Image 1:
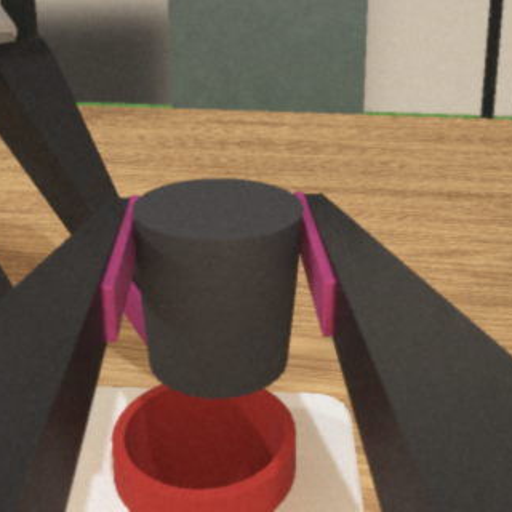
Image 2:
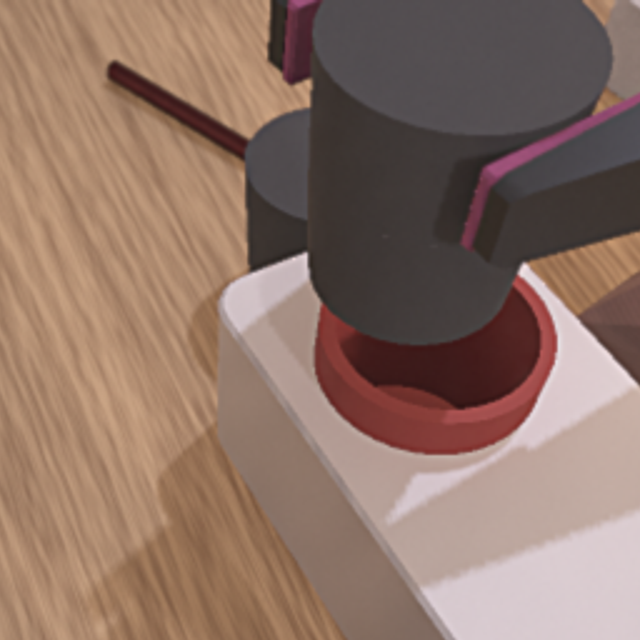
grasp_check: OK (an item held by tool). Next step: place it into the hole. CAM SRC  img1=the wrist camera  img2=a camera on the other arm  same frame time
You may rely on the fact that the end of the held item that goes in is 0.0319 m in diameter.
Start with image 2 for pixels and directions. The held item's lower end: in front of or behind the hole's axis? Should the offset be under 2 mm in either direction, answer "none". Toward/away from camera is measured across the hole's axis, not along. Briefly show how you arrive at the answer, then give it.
Image 2: leading end at [408, 268], hole at [437, 327]
Image 1: leading end at [218, 355], hole at [204, 429]
Let g be the gap along the axis, d the offset away from image 2's camera, and s the offset to the right in image 2
s ≈ -6.6 mm
In image 2 it looks 6.8 mm out along the axis: 0.71 g + 0.71 d + 0.02 s = 6.8
In image 1 it looks 14.2 mm out along the axis: 0.79 g - 0.49 d - 0.37 s = 14.2
Solving: g = 12.9 mm, d = -3.2 mm
Answer: In front

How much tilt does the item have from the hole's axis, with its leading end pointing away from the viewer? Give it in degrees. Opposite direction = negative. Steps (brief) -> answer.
Leading end at [408, 268]
30 mm back along its center line: [455, 68]
If it were straight, that would be at [457, 70]
The difference has a component of 1.4 px away from the viewer
At about 5.32 px/mm, that's 1.4 / 5.32 = 0.3 mm
Its rear end leans asin(0.3 / 30) = 1° that way, so its leading end points toward the viewer
Answer: -1

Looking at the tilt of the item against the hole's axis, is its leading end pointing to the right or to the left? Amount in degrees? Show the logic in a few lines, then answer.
Leading end at [408, 268]
30 mm back along its center line: [455, 68]
If it were straight, that would be at [457, 70]
The difference has a component of 2.8 px to the left
At about 8.64 px/mm, that's 2.8 / 8.64 = 0.3 mm
Its rear end leans asin(0.3 / 30) = 1° that way, so its leading end points to the right
Answer: Right, 1 deg
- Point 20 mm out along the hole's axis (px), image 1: [202, 343]
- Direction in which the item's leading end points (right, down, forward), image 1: [-0.01, 0.97, 0.25]
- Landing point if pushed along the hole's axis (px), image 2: [392, 332]
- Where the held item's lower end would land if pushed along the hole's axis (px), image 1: [219, 408]
